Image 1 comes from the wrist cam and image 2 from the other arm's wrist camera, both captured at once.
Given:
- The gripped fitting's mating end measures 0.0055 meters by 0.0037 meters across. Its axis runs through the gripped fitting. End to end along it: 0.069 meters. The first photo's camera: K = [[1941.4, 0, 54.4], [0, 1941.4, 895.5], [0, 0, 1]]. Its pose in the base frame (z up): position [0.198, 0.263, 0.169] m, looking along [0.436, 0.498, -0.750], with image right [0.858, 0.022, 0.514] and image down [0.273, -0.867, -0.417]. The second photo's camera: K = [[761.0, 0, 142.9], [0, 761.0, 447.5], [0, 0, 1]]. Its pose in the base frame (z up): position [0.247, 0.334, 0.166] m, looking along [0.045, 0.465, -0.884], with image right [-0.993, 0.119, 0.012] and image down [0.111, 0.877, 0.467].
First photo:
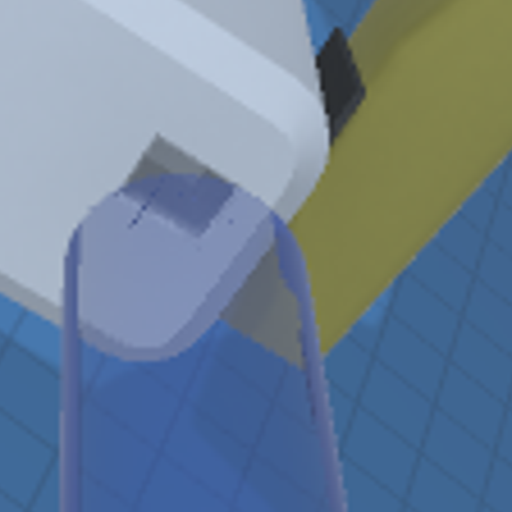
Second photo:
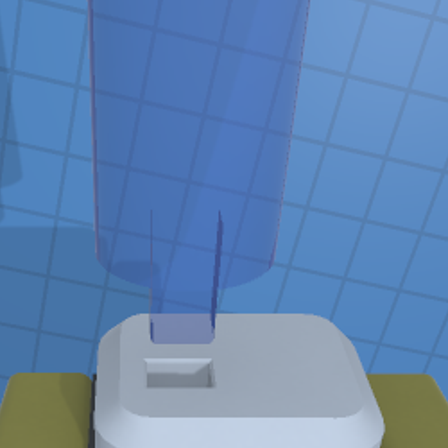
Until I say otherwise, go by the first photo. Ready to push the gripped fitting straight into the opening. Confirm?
Yes. It's lined up and straight, so slide it straight in.
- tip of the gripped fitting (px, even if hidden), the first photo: (181, 223)
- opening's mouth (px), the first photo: (178, 191)
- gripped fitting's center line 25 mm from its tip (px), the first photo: (198, 447)
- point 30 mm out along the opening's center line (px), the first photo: (198, 454)
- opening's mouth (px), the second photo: (179, 372)
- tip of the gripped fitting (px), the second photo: (180, 333)
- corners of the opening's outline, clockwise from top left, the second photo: (146, 360), (209, 360), (212, 386), (147, 385)
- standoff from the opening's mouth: 4 mm
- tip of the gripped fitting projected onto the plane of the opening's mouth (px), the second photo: (178, 372)
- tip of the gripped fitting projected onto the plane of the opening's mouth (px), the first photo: (179, 192)
